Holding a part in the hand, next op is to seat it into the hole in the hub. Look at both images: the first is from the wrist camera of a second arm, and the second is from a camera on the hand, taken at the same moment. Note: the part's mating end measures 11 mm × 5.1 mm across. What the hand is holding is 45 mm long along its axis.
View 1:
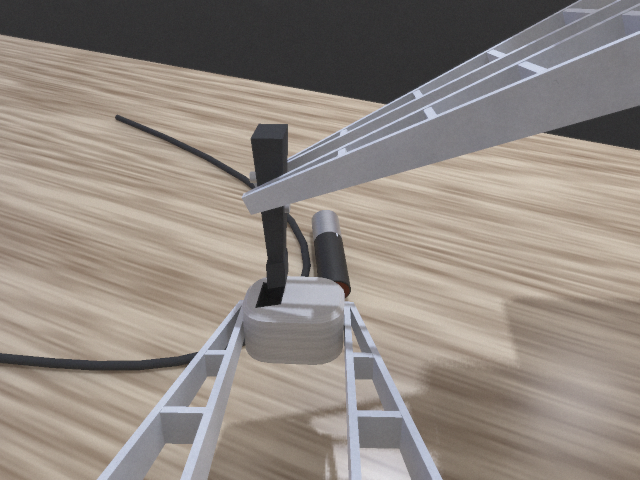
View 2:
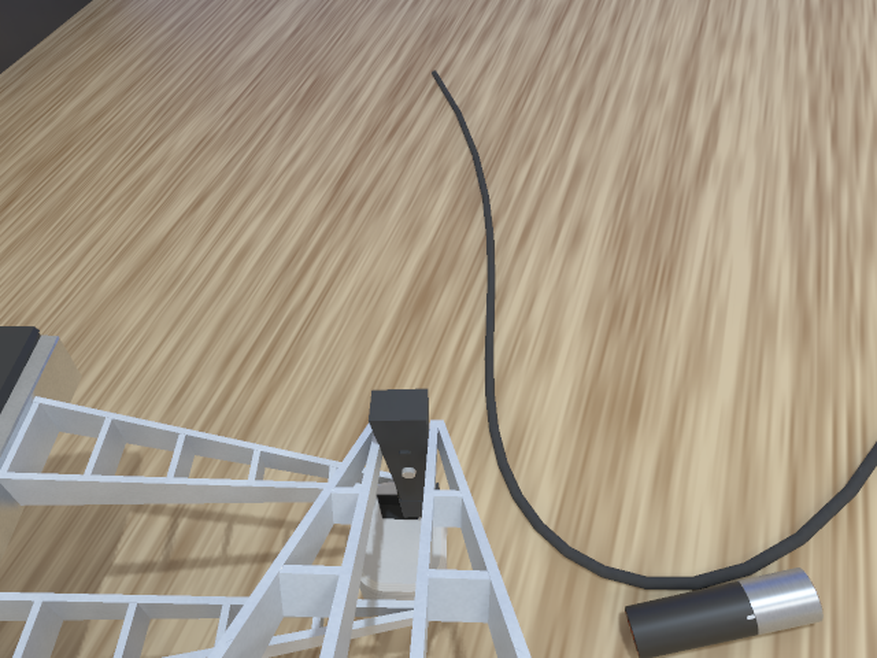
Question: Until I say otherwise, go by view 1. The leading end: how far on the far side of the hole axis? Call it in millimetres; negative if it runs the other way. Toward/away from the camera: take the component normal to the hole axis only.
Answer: 4.6
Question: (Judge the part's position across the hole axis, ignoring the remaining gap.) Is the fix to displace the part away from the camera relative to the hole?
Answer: No
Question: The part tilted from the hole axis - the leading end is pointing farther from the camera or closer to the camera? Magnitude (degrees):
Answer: farther, 3°
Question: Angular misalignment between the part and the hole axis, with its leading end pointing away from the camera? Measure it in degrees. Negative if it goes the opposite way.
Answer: 3
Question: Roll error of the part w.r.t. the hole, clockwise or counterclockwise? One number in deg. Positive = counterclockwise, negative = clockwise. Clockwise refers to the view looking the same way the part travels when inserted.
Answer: 0
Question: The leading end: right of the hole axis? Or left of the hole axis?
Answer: right
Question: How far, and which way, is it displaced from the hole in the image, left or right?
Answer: 2.5 mm right
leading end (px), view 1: [278, 278]
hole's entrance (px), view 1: [271, 294]
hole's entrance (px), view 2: [401, 506]
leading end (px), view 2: [419, 508]
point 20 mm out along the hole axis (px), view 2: [395, 467]
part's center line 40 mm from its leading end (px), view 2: [401, 419]
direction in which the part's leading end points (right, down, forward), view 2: [0.07, 0.67, 0.74]
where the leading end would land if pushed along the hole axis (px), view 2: [419, 512]
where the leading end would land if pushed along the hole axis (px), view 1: [279, 285]
